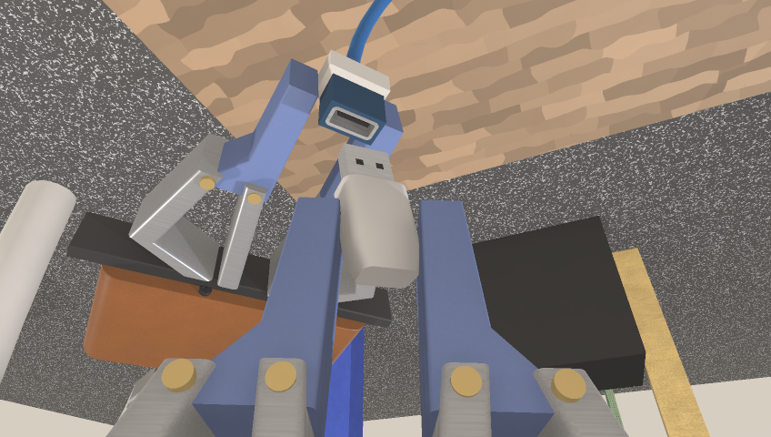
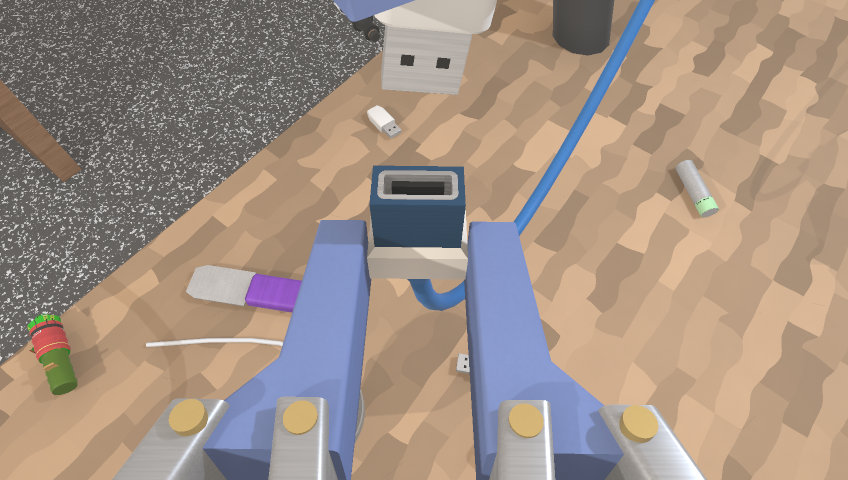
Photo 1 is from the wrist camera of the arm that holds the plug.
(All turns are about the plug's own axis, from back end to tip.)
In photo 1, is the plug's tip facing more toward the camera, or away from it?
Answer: Away
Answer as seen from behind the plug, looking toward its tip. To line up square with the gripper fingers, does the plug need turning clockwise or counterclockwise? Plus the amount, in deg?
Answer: Counterclockwise, 25 degrees
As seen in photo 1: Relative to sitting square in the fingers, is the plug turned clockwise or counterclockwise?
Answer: Clockwise
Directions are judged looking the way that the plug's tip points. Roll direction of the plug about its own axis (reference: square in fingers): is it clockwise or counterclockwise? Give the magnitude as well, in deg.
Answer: Clockwise, 25 degrees
